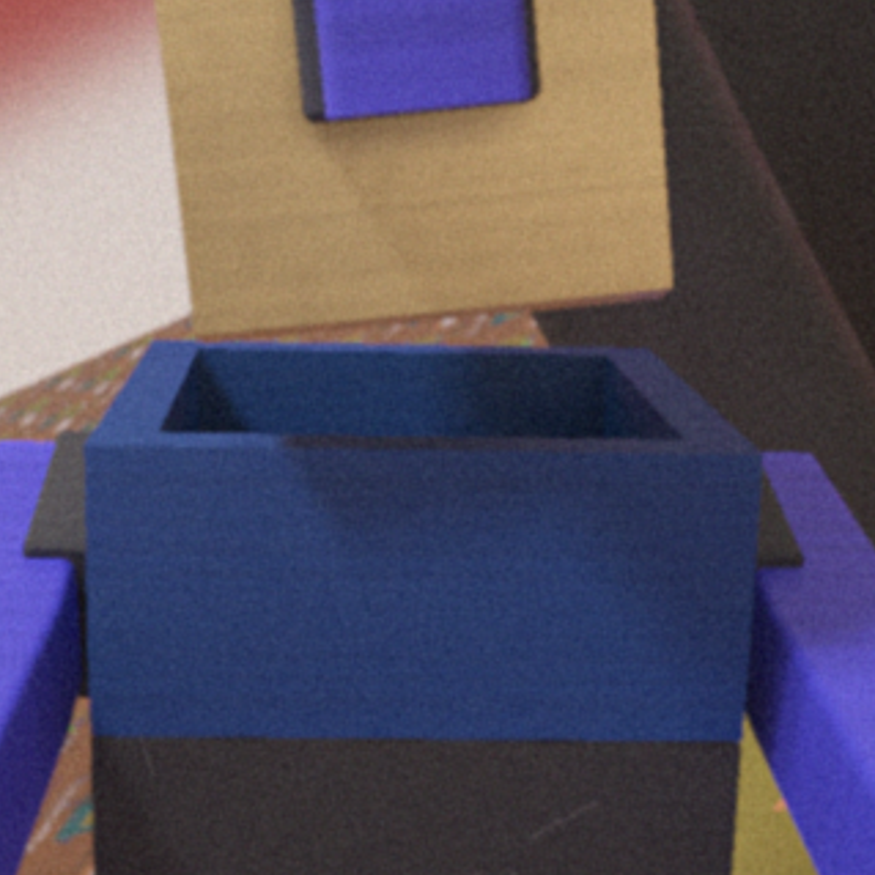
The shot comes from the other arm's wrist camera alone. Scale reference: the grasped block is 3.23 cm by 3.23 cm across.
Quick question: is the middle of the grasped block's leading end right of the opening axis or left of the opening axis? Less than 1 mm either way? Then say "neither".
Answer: neither

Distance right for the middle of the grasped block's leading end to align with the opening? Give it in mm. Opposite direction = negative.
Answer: -0.6

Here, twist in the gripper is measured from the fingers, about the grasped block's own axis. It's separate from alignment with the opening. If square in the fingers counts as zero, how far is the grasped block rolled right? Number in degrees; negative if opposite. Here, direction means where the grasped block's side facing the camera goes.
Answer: 0.0

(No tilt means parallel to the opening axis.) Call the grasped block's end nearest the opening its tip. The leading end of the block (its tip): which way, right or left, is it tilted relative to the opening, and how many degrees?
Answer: Right, 6.8°

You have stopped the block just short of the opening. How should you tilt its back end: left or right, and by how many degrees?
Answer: Right, 6.8°

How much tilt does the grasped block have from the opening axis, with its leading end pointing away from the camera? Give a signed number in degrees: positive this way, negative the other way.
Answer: -3.1

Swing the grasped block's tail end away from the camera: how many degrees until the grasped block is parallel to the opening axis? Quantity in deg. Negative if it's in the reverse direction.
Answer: -3.1

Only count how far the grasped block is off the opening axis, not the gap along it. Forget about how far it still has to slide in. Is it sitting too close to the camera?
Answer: Yes

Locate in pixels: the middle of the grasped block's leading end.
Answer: [421, 303]

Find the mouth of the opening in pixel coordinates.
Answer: [411, 388]

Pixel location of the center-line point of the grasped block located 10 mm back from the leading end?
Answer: [408, 170]

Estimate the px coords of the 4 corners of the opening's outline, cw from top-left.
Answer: [198, 348], [607, 355], [685, 440], [157, 432]

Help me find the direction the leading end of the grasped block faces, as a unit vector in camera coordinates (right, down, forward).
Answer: [0.10, 0.98, 0.18]

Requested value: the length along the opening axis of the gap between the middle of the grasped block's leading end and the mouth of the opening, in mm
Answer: 9.2

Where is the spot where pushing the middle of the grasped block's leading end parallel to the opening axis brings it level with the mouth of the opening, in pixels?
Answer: [418, 422]

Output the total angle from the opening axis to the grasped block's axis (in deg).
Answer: 7.5
